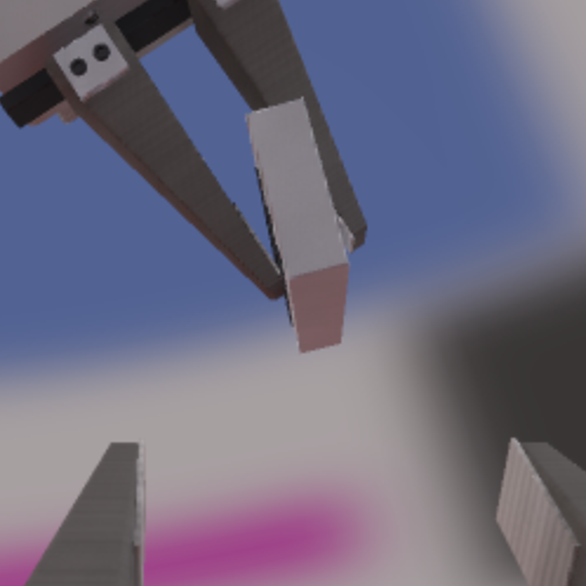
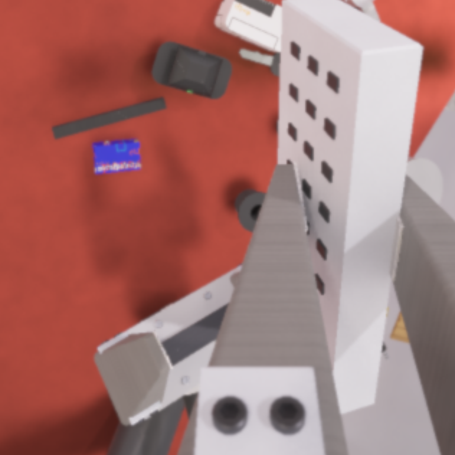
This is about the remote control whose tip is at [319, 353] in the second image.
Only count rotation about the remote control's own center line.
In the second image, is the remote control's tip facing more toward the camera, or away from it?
away
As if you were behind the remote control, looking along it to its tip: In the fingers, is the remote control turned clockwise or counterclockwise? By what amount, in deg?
18.4° counterclockwise
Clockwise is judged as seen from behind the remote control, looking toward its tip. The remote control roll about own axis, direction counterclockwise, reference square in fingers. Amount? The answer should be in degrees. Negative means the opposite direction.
18.4
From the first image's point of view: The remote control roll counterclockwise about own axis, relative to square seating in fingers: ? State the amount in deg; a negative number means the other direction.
-18.4
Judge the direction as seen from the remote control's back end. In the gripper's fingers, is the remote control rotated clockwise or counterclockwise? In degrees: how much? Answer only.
18.4° counterclockwise
